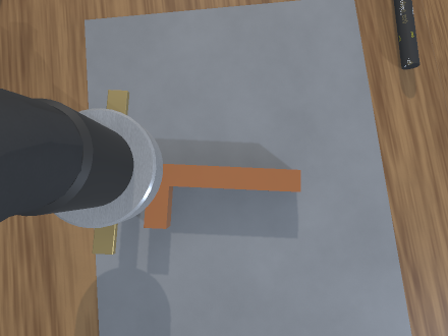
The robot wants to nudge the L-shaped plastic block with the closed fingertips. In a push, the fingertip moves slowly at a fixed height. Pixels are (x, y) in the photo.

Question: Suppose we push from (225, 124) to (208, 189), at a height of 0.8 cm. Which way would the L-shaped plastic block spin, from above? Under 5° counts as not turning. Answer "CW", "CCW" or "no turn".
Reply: no turn

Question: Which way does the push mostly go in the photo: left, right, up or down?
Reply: down
